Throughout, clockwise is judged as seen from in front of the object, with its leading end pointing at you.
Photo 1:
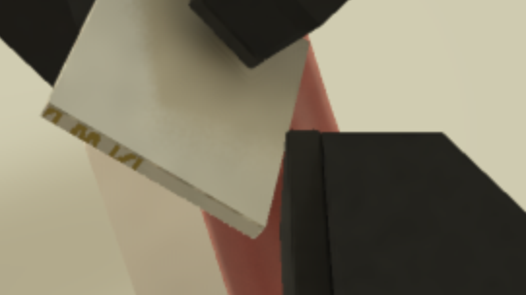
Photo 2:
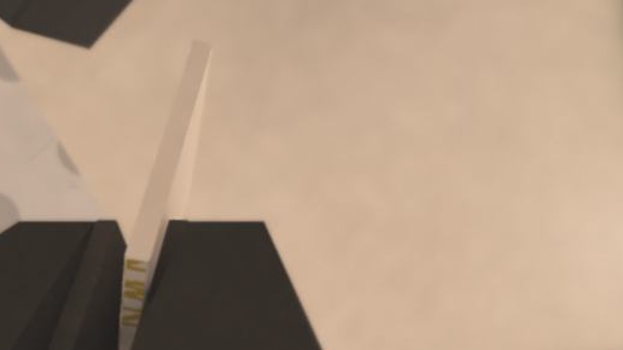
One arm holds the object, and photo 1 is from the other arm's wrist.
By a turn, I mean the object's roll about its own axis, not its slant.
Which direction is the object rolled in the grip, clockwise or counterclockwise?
counterclockwise

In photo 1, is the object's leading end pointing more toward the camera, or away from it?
toward
